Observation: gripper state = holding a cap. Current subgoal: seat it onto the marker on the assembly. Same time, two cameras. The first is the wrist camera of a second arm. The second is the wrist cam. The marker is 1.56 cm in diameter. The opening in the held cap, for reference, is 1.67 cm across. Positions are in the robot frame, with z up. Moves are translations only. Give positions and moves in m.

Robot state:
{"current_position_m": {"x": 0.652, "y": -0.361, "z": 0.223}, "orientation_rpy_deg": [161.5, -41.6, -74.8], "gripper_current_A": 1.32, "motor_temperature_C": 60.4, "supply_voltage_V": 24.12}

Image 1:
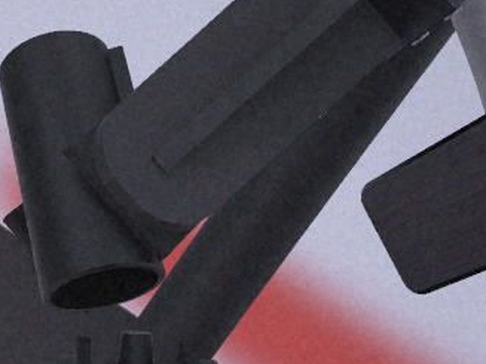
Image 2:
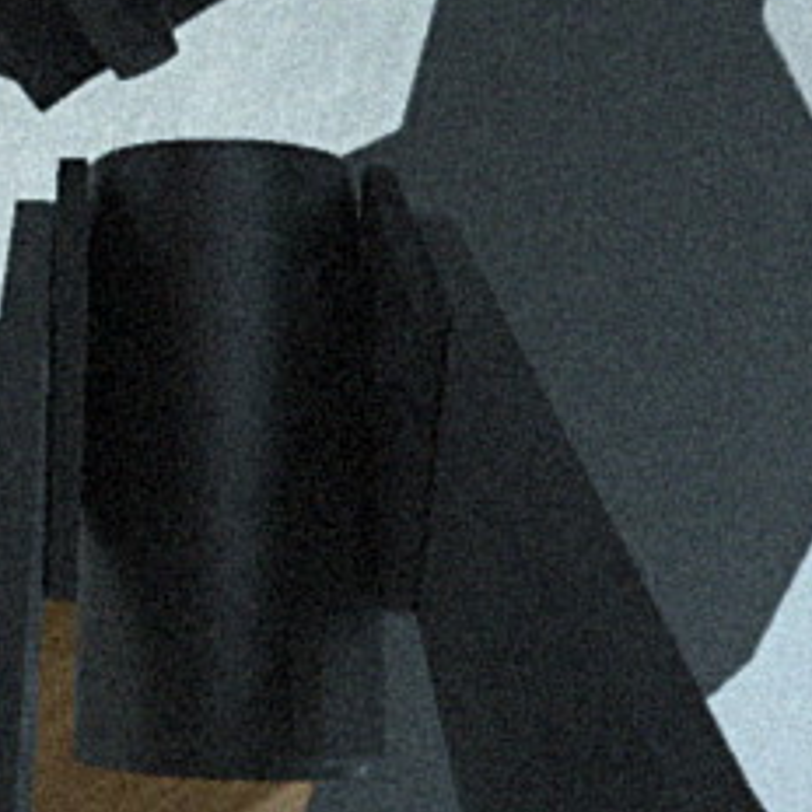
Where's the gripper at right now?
{"x": 0.652, "y": -0.361, "z": 0.223}
